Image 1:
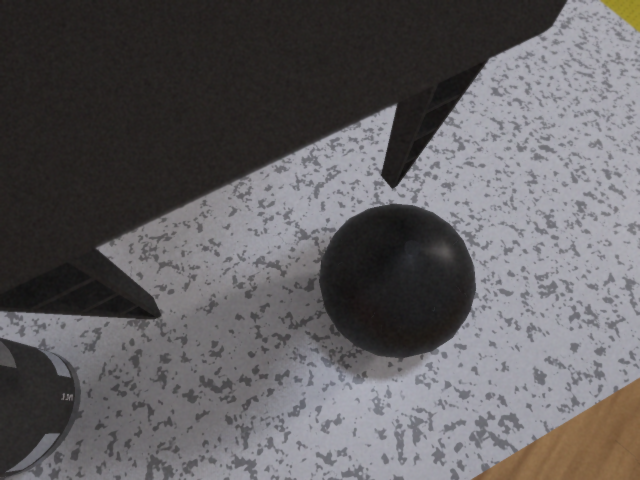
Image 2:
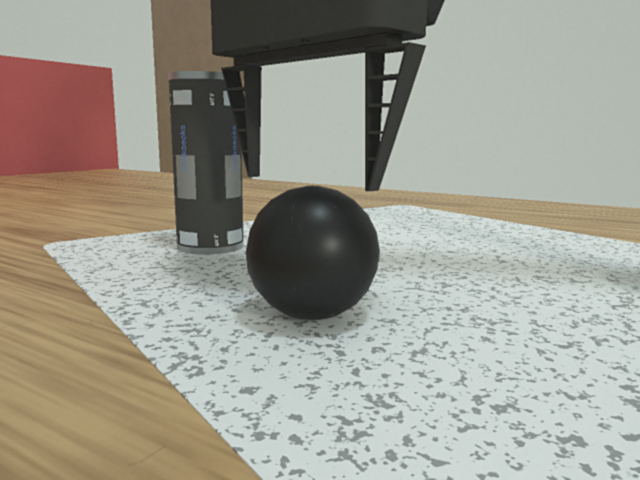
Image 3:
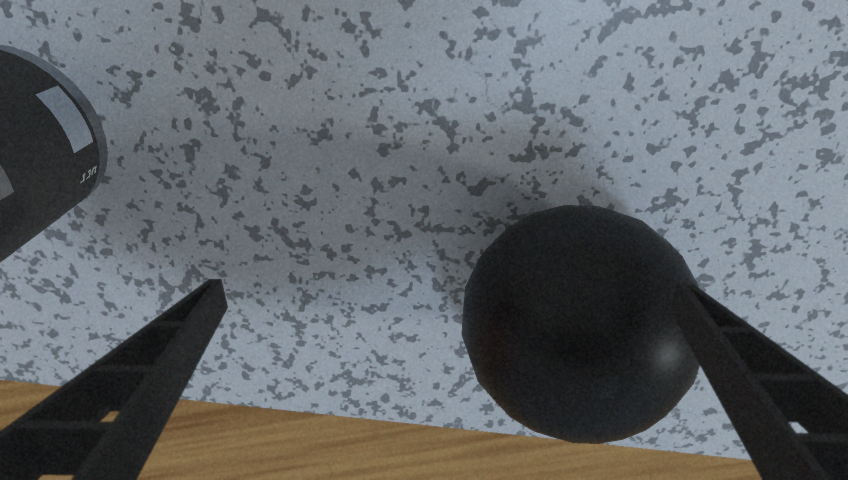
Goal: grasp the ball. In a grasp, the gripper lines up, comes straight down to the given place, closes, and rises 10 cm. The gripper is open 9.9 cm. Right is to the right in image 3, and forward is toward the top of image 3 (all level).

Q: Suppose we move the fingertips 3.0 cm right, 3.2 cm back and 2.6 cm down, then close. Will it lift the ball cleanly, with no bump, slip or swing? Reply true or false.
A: true

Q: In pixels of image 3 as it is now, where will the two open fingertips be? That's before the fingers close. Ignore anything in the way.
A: (375, 336) and (721, 340)

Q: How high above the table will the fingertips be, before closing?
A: 3.8 cm

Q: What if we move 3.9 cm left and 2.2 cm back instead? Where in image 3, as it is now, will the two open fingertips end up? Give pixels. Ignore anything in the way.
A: (83, 363) and (488, 368)

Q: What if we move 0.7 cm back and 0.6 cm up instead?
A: (220, 335) and (677, 340)

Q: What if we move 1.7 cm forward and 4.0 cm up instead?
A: (107, 353) and (806, 362)

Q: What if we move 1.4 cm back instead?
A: (235, 342) and (660, 347)
